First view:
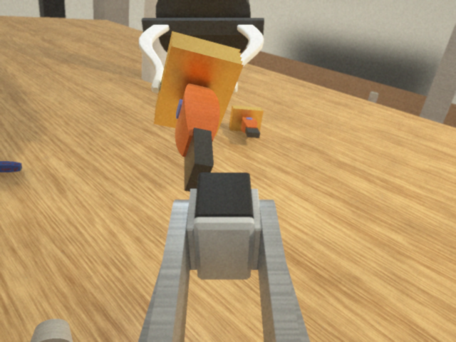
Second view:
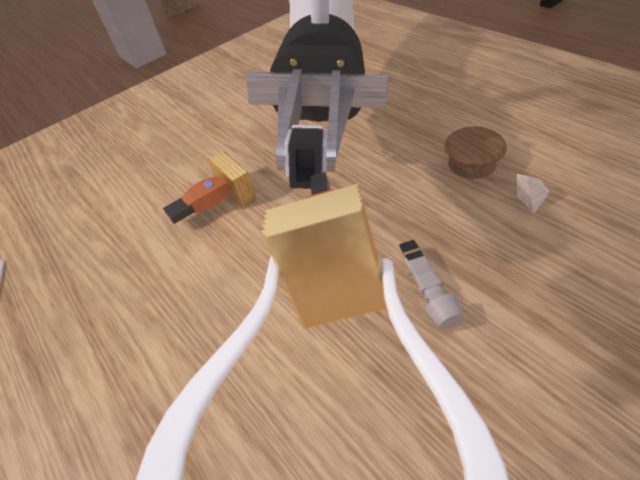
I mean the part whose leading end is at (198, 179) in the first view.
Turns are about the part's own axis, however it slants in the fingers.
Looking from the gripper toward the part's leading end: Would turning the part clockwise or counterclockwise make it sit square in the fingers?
clockwise
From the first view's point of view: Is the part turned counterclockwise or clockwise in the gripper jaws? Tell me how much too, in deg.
clockwise, 17.8°
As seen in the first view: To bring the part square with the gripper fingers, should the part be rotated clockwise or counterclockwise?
counterclockwise
